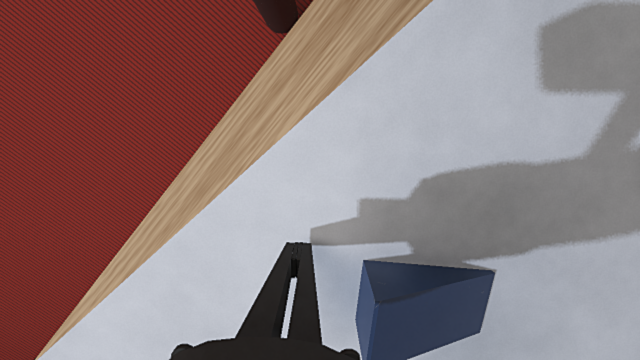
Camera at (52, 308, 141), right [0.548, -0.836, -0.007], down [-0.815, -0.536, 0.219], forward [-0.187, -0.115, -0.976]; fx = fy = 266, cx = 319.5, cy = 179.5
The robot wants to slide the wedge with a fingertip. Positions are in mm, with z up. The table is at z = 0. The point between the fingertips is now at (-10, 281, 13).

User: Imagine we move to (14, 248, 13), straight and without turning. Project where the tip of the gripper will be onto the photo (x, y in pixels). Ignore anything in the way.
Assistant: (376, 247)

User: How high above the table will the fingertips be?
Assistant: 13 mm

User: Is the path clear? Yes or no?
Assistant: Yes
